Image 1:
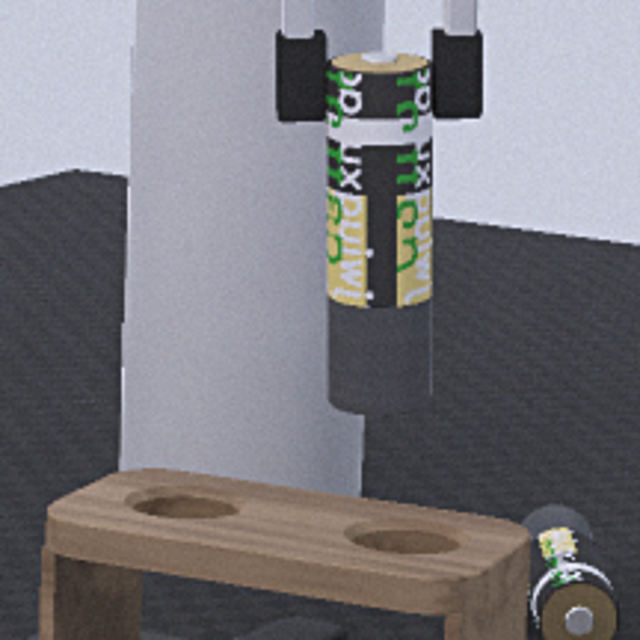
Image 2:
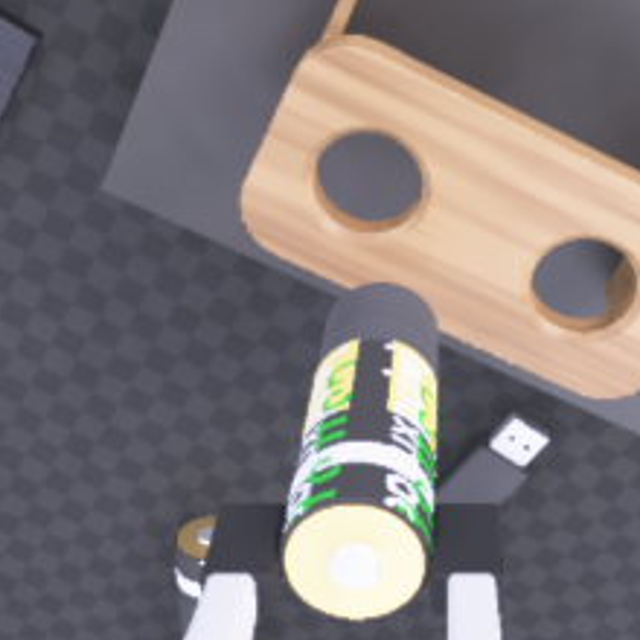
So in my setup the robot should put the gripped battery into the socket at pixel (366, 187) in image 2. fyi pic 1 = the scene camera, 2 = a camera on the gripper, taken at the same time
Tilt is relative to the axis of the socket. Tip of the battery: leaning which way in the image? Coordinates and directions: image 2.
Left

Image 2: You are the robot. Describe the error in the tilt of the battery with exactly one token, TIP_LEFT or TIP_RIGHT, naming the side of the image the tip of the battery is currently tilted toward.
TIP_LEFT

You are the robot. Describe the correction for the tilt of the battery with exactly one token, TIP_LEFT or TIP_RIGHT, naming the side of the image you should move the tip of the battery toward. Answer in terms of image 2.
TIP_RIGHT

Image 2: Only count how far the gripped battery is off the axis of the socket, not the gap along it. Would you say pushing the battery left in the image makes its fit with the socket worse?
No

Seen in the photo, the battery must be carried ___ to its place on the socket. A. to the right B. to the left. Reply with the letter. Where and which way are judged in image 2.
B

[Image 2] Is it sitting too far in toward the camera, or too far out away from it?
Too far out away from it

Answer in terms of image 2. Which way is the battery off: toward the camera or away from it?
Away from the camera, 17.2 mm.

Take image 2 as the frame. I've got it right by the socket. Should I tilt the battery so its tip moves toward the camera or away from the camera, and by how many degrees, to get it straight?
Tip toward the camera, 5°
